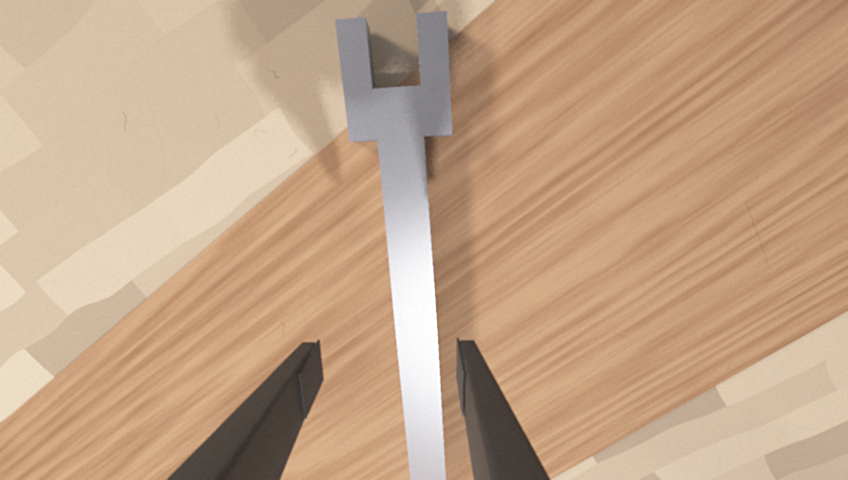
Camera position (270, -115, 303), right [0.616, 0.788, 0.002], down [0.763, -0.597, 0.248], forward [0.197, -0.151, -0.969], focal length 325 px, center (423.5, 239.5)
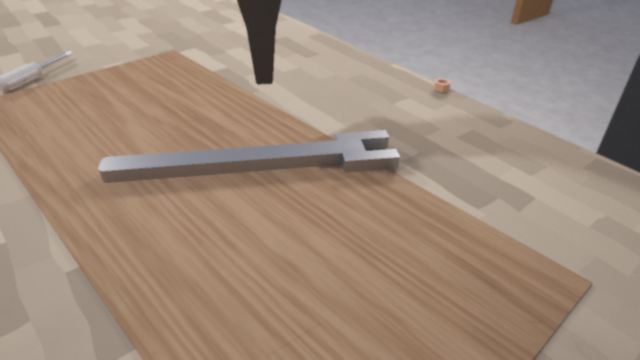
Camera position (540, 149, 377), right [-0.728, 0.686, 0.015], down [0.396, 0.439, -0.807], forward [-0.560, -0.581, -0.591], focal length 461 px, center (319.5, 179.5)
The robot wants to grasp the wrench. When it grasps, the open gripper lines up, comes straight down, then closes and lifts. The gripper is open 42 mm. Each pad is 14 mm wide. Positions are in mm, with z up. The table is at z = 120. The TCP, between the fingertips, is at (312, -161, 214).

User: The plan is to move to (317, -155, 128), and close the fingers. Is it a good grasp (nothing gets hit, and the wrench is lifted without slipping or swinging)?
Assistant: Yes.
